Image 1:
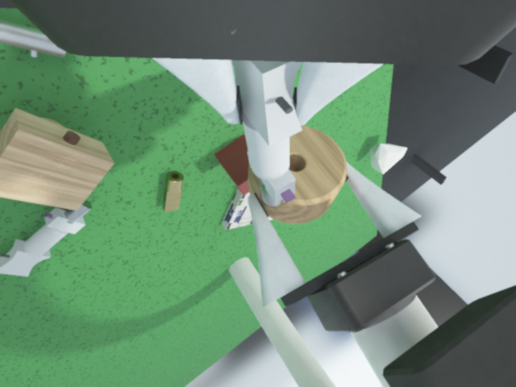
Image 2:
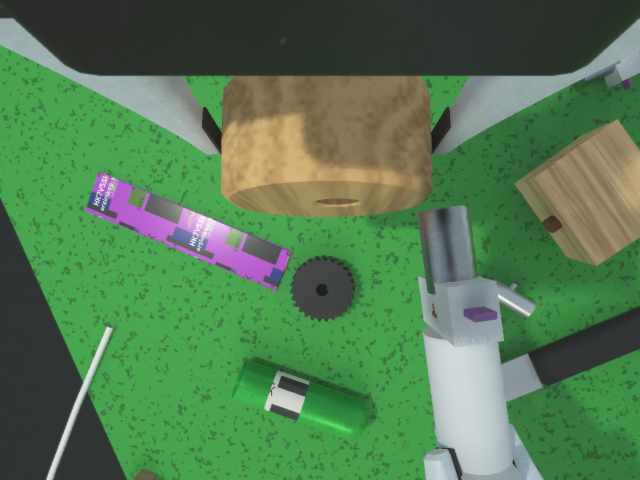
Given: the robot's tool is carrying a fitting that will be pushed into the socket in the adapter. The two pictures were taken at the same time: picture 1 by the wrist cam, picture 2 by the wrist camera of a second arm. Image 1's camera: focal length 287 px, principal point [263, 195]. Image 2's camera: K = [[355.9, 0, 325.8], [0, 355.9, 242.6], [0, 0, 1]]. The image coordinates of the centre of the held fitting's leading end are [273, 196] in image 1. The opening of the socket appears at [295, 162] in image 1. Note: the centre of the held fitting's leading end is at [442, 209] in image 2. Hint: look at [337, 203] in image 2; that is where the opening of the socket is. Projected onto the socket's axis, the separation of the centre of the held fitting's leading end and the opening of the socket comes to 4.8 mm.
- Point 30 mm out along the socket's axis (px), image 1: [304, 128]
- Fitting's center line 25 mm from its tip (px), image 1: [271, 171]
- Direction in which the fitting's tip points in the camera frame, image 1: [0.08, 0.49, 0.87]
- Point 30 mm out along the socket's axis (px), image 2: [337, 302]
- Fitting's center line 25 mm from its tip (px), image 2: [455, 306]
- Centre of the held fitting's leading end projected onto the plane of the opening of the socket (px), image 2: [441, 190]
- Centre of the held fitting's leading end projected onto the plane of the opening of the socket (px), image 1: [272, 200]

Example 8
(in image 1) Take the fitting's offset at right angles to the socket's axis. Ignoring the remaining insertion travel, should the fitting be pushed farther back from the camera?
Yes.

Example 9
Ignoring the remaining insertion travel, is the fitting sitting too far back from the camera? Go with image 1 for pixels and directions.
No.

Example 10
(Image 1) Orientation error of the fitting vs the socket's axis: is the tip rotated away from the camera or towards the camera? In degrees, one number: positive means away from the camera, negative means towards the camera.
2

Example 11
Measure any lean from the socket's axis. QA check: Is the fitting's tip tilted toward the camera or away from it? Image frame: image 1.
The tip is tilted 2° away from the camera.

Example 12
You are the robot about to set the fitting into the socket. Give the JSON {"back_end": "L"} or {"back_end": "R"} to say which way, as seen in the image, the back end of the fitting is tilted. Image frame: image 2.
{"back_end": "R"}

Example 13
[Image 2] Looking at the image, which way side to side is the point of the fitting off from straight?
Left

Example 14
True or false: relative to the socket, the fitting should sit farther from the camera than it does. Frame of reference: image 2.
True

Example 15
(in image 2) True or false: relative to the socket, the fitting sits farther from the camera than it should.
False
